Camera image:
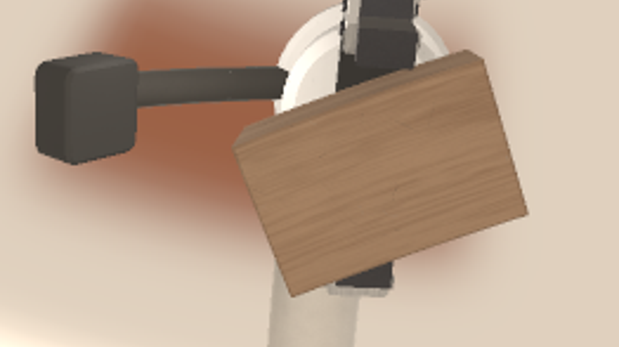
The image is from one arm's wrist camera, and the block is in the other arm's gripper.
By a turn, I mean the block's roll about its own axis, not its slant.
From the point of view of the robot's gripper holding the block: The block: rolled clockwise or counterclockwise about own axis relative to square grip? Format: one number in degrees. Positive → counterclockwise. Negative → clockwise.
-24
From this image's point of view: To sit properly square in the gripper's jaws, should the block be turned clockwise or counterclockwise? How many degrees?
24° clockwise
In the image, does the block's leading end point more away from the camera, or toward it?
toward
